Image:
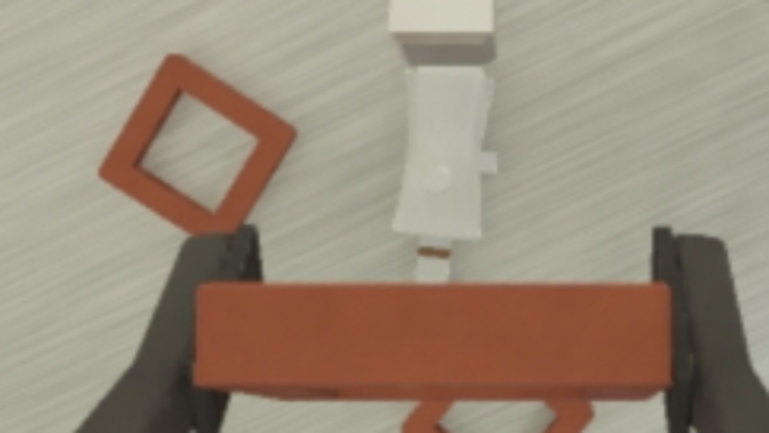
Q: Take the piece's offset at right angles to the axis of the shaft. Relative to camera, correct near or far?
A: Near

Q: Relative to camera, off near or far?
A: Far

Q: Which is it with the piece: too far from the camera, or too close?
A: Too far from the camera, 4 mm.
